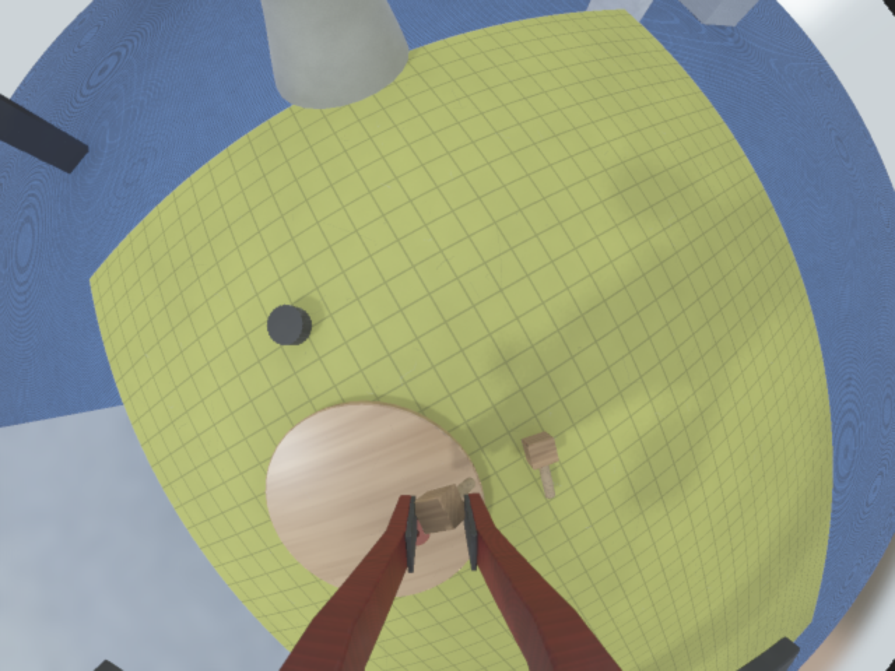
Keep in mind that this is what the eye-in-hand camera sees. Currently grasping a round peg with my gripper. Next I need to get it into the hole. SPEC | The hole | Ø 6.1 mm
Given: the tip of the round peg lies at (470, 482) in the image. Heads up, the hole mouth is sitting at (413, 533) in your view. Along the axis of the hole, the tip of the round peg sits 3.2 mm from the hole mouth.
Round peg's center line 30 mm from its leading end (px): (438, 511)
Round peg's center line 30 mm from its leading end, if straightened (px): (478, 513)
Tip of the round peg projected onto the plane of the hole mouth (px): (469, 479)
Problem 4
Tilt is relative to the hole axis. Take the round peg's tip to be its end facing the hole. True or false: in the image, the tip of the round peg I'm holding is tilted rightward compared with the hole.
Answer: True
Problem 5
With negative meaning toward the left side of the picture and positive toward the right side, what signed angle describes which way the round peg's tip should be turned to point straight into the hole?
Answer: -29°
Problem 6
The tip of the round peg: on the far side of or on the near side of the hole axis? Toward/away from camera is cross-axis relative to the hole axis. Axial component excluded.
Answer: Near side
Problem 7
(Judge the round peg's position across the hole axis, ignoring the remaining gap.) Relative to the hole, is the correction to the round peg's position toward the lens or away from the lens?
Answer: Away from the lens
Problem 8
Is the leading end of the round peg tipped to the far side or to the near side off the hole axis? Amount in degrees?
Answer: Near side, 1 deg
